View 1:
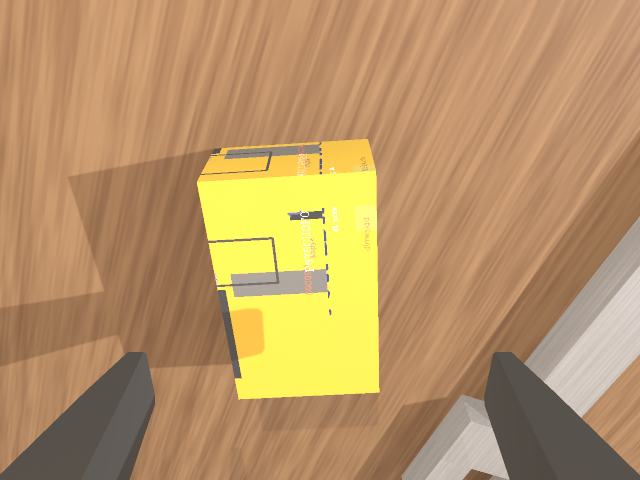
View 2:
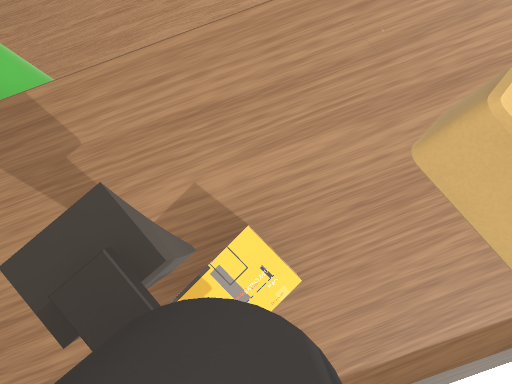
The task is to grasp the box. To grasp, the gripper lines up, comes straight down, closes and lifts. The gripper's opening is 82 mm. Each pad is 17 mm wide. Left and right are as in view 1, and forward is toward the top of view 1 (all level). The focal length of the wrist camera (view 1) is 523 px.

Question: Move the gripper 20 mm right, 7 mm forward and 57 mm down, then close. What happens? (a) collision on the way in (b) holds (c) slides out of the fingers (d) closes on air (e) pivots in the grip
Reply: a

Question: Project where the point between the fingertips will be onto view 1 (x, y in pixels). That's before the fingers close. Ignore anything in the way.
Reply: [380, 237]

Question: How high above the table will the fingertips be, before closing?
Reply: 4 mm

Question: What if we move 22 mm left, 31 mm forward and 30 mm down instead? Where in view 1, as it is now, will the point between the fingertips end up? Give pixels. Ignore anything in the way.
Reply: [237, 205]

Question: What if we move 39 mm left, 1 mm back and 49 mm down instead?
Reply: [199, 271]

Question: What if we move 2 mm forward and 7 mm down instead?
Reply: [318, 349]

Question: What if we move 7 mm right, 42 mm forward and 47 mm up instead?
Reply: [371, 392]

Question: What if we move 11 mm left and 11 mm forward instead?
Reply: [272, 341]

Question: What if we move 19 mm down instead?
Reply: [319, 326]

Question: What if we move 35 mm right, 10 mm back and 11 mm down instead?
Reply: [447, 374]
